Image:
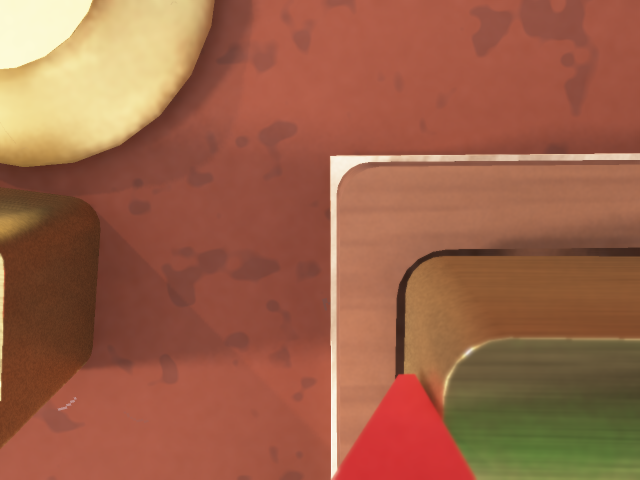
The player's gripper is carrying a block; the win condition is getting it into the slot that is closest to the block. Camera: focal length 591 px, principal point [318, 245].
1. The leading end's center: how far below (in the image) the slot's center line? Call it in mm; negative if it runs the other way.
-3
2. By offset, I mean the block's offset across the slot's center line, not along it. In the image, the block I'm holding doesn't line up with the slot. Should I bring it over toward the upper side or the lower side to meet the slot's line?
lower
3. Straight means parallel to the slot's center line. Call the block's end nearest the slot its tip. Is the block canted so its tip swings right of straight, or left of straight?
Right
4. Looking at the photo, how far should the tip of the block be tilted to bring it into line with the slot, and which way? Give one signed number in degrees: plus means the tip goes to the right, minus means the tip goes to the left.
-3°
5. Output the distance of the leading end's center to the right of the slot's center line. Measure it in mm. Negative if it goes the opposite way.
-3
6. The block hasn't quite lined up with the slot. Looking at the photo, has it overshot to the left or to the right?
It has overshot to the left.
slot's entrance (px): [553, 367]
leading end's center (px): [561, 369]
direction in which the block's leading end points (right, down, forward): [0.05, -0.19, 0.98]
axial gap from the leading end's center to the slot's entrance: 9 mm
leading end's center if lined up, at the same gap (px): [574, 387]
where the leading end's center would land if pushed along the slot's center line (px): [542, 350]
